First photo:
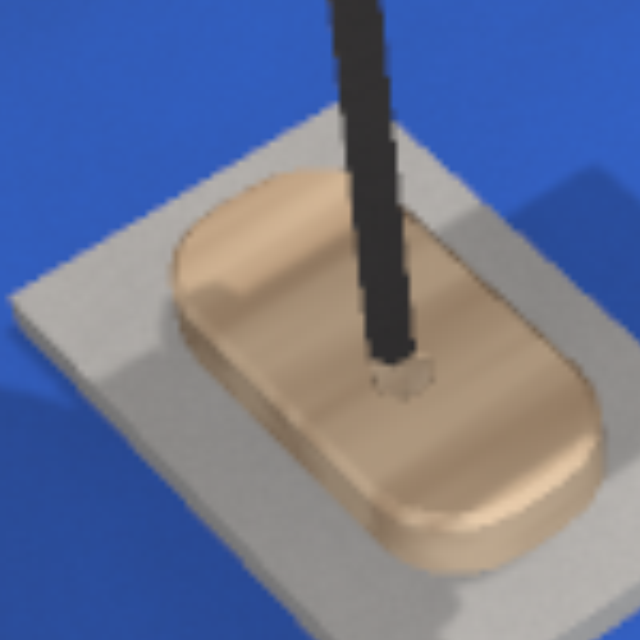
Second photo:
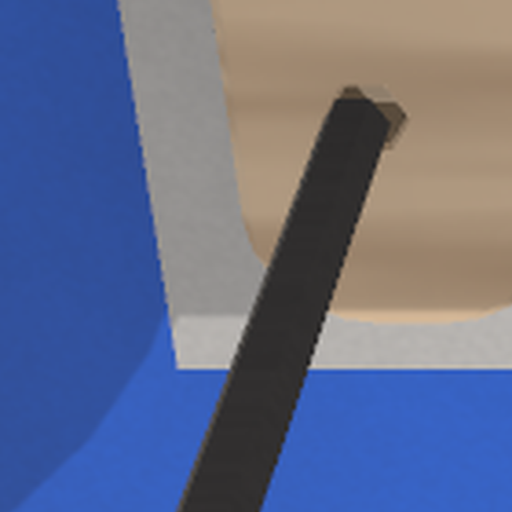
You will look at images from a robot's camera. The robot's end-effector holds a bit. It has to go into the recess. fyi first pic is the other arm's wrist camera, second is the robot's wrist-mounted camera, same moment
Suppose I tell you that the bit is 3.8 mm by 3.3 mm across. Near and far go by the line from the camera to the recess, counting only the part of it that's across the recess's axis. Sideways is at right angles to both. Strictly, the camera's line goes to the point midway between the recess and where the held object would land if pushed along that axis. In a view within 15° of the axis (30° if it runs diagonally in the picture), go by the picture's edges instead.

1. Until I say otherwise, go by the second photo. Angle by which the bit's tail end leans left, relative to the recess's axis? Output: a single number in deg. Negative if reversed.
-2.1
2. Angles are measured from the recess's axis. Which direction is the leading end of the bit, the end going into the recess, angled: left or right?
left
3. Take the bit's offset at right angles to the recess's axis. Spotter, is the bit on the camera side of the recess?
Yes
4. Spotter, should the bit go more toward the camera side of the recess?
No
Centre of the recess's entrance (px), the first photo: x=401, y=373
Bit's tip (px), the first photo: x=391, y=348
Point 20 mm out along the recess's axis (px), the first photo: x=370, y=178
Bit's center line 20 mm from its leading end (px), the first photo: x=370, y=148
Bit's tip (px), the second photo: x=357, y=122
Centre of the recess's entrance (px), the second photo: x=367, y=117
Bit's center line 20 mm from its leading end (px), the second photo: x=274, y=352
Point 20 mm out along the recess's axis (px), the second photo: x=273, y=339
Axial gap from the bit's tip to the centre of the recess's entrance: 1.9 mm
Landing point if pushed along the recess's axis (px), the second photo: x=364, y=104
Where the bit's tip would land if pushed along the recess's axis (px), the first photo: x=393, y=366
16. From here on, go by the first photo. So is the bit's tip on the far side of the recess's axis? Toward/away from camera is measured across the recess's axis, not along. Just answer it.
Yes
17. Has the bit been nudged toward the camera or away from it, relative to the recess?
Away from it
